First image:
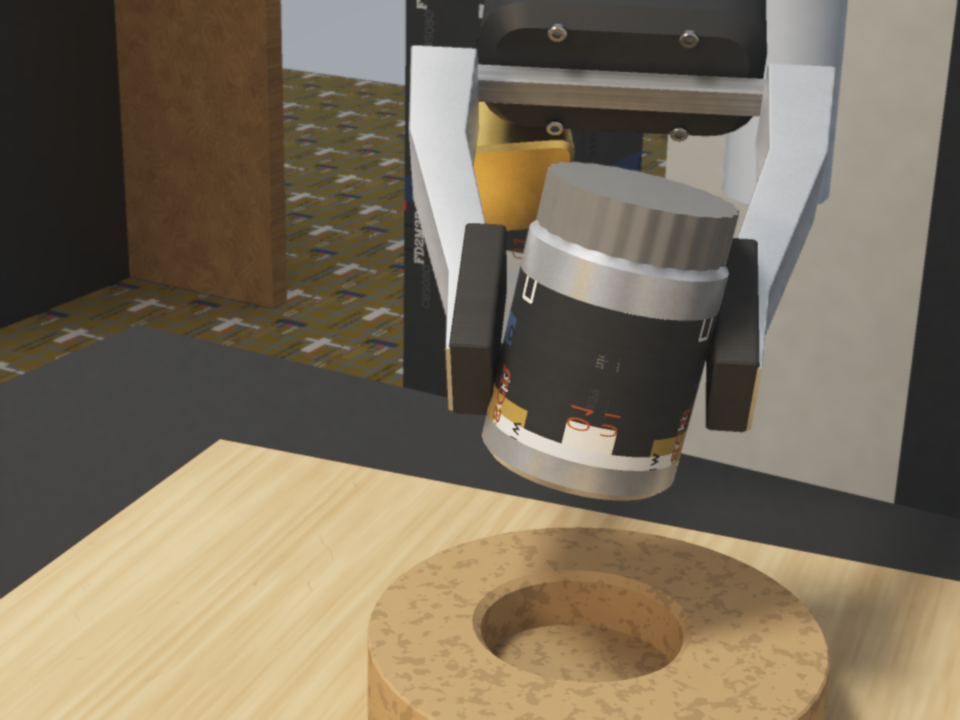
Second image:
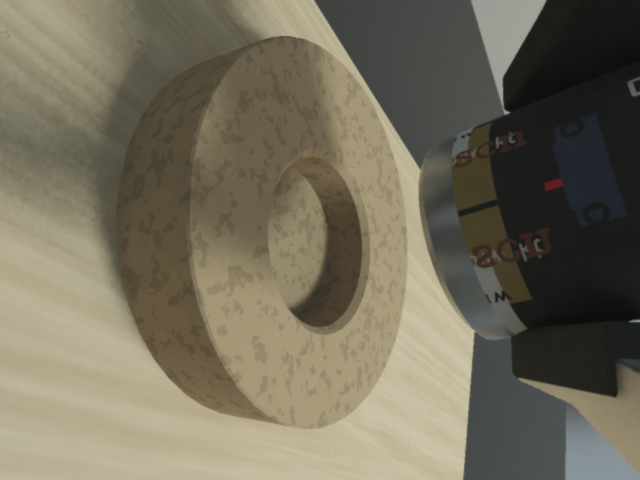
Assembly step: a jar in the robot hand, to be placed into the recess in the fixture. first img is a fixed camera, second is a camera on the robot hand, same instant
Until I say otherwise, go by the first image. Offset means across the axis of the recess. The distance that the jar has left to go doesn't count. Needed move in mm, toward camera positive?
4.6 mm

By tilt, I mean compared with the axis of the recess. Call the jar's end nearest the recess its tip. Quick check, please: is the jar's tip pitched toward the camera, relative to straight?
Yes

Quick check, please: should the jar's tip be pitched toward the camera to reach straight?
No

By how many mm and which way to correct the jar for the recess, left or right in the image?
3.3 mm right

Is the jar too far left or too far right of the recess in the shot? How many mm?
Left, 3.3 mm

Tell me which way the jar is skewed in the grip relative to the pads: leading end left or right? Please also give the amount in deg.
10 deg left

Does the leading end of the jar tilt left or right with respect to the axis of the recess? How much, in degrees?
10 deg left

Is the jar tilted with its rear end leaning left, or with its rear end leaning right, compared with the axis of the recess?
right
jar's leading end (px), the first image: [575, 462]
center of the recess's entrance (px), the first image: [581, 622]
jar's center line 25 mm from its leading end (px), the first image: [600, 363]
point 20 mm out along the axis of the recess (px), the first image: [585, 548]
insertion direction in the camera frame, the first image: [-0.02, 0.93, 0.36]
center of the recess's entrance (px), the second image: [327, 240]
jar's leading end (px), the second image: [462, 240]
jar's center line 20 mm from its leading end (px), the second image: [553, 215]
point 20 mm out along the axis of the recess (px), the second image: [391, 236]
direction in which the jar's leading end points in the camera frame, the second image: [-0.78, 0.26, 0.57]
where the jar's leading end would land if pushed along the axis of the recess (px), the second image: [317, 249]
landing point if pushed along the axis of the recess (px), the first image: [568, 612]

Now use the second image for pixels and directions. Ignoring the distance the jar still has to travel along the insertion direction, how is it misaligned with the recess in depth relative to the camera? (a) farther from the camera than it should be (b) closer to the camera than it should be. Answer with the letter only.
b

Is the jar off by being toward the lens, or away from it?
Toward the lens, 5.2 mm.
